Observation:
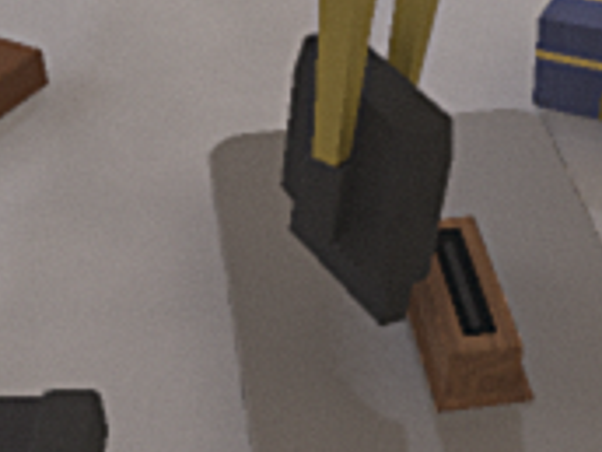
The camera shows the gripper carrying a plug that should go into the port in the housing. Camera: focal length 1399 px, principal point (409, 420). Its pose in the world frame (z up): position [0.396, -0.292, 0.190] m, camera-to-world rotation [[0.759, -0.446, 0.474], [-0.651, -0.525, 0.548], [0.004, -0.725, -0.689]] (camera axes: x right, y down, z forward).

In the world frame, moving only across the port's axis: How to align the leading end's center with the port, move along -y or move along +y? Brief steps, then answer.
Move right ≈ 20.3 mm, along [0.76, -0.65, 0.00]
Move to the far side ≈ 0.9 mm, along [0.65, 0.76, 0.00]
y: 20.3 × -0.65 + 0.9 × 0.76 = -12.5 mm
Answer: -y
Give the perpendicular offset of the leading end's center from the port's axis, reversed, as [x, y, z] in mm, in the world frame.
[16.0, -12.5, 0.0]
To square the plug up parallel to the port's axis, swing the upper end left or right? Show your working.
Leading end at (345, 273)
30 mm back along its center line: (369, 123)
If it were straight, that would be at (340, 123)
The difference has a component of 28.4 px right
At about 6.27 px/mm, that's 28.4 / 6.27 = 4.5 mm
Its upper end leans asin(4.5 / 30) = 9° that way, so its leading end points left
Answer: left
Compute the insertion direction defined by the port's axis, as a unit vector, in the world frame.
[0.00, 0.00, -1.00]
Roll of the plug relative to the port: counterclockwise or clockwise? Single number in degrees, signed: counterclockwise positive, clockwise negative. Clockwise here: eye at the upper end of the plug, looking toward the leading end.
+24
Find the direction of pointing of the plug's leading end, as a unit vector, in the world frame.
[-0.13, 0.08, -0.99]
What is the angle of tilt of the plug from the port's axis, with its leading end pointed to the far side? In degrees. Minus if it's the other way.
-1
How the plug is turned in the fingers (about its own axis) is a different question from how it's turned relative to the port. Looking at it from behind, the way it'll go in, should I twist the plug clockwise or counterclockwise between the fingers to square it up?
counterclockwise
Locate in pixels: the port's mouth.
(461, 279)
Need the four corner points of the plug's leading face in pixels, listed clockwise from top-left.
(288, 230), (313, 223), (406, 320), (380, 328)
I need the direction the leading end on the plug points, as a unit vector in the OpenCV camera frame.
[-0.16, 0.73, 0.66]
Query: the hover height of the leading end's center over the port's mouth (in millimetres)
1.9 mm
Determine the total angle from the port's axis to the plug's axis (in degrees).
9 deg
